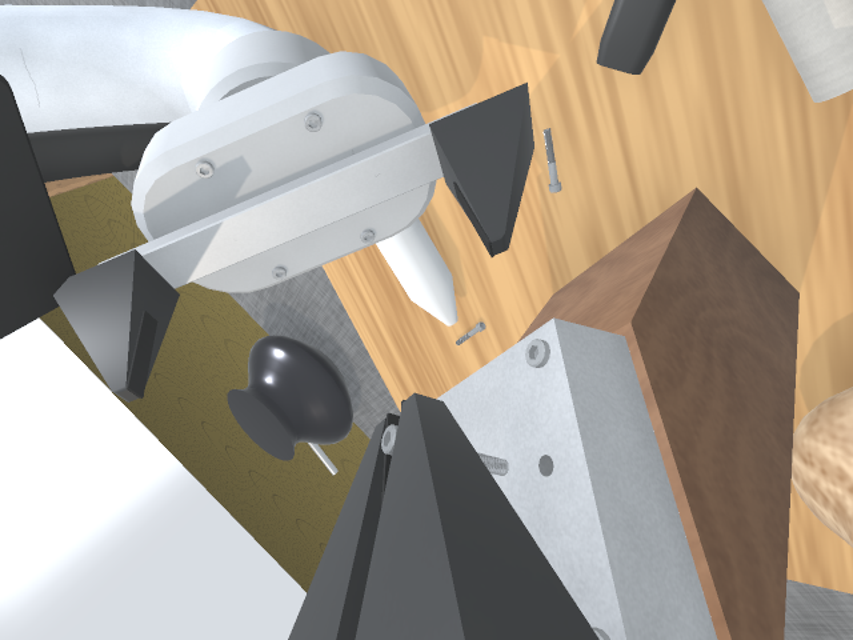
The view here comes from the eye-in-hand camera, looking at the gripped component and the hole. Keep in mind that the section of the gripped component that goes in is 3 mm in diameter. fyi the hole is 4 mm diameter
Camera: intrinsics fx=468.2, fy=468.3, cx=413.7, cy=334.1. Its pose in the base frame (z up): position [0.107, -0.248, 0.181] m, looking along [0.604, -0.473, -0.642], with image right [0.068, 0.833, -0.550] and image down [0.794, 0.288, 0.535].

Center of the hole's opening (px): (545, 465)
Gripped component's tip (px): (503, 467)
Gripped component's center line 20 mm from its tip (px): (404, 443)
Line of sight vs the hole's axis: 48 degrees
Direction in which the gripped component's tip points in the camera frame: [0.87, 0.31, 0.39]
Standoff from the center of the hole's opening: 10.4 mm
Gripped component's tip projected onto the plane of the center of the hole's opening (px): (548, 471)
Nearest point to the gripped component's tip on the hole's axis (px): (501, 462)
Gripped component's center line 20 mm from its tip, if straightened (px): (402, 460)
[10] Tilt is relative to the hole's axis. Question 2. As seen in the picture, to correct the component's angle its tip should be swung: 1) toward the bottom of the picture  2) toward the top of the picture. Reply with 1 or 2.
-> 2
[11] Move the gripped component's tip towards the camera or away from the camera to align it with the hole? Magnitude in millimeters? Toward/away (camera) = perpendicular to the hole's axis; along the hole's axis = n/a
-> Away, 0.7 mm
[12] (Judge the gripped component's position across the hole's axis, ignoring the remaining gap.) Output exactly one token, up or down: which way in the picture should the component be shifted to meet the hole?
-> up
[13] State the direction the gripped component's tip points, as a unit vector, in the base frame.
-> [0.54, 0.63, -0.56]
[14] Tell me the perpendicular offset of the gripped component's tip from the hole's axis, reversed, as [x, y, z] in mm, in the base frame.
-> [-0.1, -0.9, -0.8]
